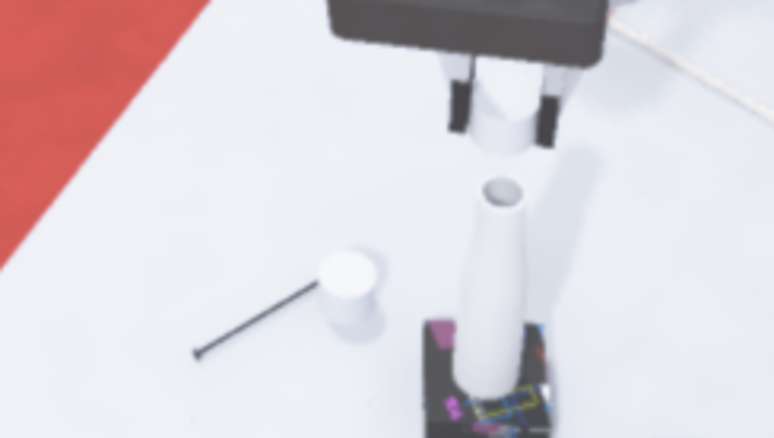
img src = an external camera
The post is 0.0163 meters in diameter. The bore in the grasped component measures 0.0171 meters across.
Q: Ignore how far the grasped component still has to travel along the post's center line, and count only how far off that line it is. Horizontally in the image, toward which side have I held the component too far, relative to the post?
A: The left.
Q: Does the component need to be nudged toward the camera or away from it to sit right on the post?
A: Away from it
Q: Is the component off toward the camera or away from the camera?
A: toward the camera
